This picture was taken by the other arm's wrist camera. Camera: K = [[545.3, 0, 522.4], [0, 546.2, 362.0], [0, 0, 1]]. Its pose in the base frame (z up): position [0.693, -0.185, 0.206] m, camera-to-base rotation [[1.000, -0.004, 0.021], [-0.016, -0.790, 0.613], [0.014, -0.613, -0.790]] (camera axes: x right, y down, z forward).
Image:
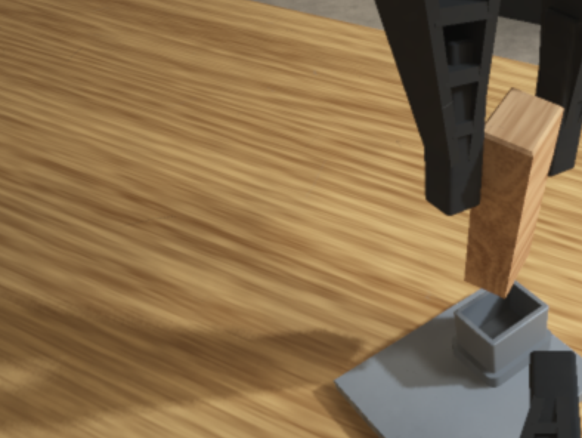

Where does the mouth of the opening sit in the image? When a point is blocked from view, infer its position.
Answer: x=501, y=308

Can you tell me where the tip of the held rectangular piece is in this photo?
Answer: x=497, y=269

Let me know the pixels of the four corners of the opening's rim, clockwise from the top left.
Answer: x=460, y=312, x=509, y=280, x=542, y=305, x=492, y=339

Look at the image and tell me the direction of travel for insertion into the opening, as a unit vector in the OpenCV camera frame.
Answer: [-0.01, 0.61, 0.79]

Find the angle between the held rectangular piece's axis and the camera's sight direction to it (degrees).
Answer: 39 degrees

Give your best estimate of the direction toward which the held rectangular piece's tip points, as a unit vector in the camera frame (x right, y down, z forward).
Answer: [-0.15, 0.48, 0.87]

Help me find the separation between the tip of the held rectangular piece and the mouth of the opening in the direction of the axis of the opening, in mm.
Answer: 13.1 mm

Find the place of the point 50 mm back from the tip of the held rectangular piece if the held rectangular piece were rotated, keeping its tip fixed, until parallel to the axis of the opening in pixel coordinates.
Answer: x=492, y=115

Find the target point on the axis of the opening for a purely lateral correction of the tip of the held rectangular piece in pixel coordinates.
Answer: x=500, y=279

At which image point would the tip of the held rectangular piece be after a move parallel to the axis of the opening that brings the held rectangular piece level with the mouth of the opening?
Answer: x=497, y=298

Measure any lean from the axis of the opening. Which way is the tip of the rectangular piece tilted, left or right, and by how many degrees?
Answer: Left, 7 degrees

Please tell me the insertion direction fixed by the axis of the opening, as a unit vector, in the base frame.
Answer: [0.00, 0.00, -1.00]

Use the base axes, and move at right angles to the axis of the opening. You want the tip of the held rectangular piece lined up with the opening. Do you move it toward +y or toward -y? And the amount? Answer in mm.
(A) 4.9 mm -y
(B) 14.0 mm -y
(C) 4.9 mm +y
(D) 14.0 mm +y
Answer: A

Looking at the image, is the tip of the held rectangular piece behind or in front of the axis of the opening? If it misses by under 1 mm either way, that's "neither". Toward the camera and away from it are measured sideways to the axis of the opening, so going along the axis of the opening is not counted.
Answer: behind

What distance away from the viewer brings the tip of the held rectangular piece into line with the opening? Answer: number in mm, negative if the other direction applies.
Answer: -4.9

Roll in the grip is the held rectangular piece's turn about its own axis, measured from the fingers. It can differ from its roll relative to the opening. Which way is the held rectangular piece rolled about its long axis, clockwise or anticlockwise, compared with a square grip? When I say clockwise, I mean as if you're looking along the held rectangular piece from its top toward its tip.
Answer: anticlockwise

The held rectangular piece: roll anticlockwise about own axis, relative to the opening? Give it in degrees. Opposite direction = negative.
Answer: 25

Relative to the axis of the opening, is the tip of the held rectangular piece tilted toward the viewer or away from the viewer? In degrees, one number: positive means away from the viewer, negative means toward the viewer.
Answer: 9

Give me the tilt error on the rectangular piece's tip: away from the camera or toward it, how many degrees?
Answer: Away from the camera, 9°

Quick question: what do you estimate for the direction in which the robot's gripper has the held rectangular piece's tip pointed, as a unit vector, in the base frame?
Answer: [-0.13, 0.15, -0.98]

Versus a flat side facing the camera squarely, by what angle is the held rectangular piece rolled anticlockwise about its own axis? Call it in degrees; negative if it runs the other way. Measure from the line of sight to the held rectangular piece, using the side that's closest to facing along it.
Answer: -16
